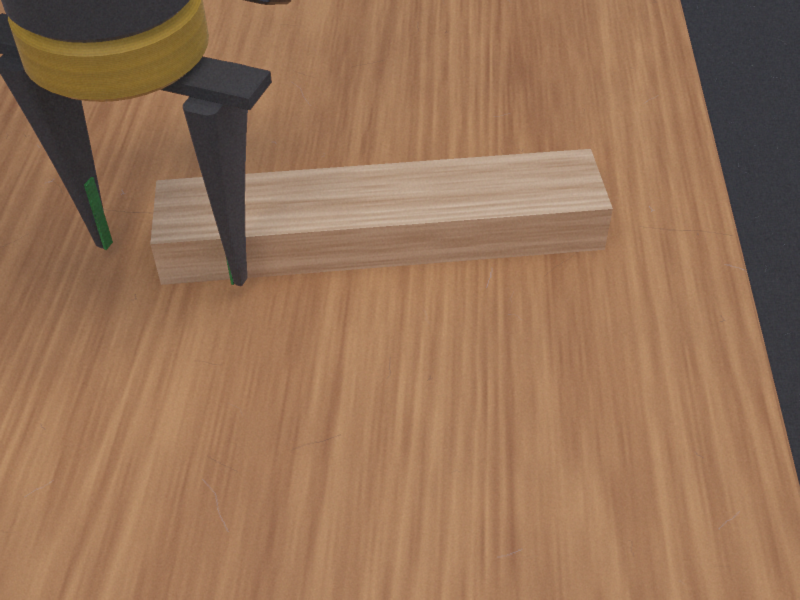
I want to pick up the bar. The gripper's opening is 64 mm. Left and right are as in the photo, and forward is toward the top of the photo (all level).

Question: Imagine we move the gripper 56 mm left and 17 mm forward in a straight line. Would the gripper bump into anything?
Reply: Yes.
